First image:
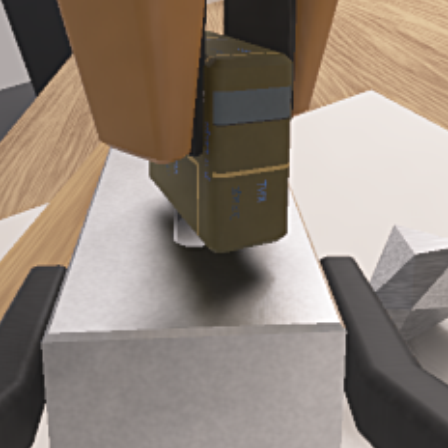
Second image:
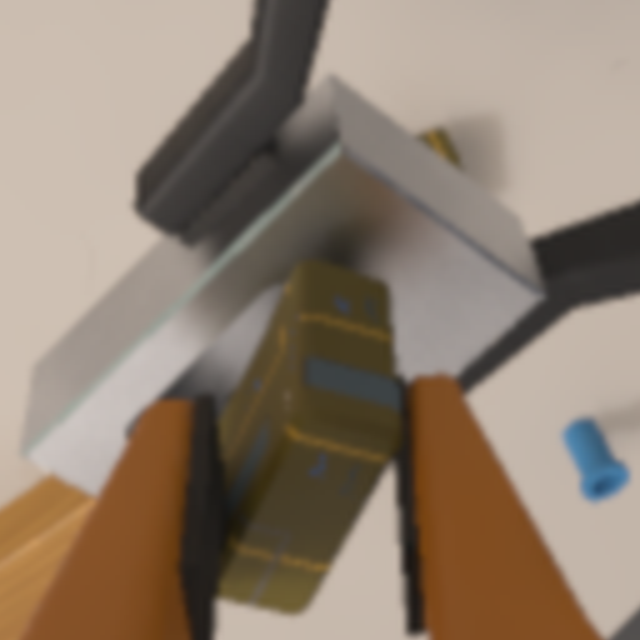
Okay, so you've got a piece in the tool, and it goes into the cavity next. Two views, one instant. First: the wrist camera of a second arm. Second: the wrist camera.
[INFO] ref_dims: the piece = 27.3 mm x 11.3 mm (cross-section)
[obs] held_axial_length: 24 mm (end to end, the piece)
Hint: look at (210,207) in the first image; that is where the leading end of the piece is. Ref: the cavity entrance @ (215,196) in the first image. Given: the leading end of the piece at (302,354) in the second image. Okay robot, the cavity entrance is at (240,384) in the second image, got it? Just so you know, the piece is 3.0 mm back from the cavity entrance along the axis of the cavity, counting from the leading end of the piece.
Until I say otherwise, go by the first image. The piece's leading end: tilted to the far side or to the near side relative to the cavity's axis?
Near side

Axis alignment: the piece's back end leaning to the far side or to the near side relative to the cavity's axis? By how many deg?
Far side, 4 deg

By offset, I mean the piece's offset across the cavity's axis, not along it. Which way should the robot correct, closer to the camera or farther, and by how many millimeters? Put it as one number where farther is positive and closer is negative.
+9.4 mm

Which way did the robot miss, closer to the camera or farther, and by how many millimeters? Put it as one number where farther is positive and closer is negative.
-9.4 mm

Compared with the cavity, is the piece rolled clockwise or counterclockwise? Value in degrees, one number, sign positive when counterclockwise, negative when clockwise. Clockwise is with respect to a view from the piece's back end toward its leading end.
+21

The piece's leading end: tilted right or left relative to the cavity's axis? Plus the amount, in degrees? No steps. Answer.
Left, 1 deg

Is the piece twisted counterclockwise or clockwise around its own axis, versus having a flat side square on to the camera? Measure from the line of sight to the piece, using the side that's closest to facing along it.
Counterclockwise

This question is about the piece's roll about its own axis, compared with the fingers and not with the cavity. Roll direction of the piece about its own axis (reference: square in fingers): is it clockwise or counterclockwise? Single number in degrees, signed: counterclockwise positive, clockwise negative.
-27
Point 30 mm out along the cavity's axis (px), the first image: (213,13)
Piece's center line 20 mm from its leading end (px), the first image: (212,72)
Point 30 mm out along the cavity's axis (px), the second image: (245,591)
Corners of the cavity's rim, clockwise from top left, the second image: (114,436), (282,275), (365,332), (200,485)
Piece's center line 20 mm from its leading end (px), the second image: (302,489)
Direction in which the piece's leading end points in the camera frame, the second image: [-0.10, -0.45, 0.89]
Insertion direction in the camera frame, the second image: [-0.16, -0.42, 0.89]
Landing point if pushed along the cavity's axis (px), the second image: (301,337)
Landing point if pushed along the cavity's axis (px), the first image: (210,226)
